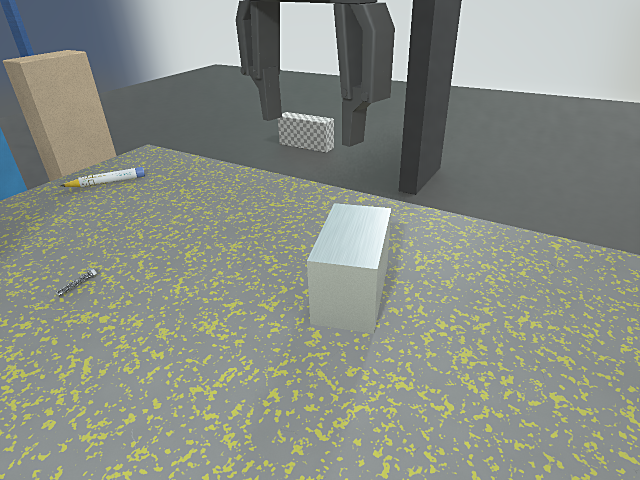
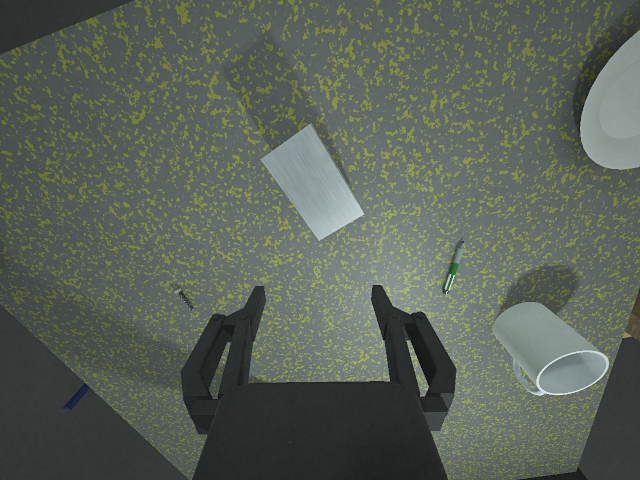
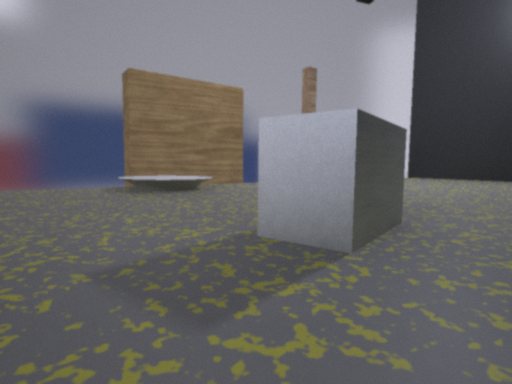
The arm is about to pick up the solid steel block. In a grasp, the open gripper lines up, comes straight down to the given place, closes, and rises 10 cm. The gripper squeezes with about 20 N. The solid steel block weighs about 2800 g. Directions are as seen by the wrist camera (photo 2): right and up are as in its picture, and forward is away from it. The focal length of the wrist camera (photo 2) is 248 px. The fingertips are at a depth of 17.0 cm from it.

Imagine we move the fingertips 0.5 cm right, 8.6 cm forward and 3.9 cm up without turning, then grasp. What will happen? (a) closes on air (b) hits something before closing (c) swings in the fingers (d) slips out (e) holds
a

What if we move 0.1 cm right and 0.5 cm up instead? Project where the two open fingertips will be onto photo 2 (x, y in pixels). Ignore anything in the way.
[266, 286] and [373, 285]

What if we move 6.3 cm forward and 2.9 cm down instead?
[280, 310] and [357, 309]

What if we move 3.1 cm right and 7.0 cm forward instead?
[312, 278] and [388, 277]

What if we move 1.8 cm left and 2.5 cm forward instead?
[248, 287] and [341, 286]

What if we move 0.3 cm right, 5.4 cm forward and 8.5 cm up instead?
[281, 186] and [362, 186]

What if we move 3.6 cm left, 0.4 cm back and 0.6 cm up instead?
[210, 286] and [319, 285]

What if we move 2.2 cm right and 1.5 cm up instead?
[297, 271] and [404, 270]

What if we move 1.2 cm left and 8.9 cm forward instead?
[272, 275] and [342, 274]
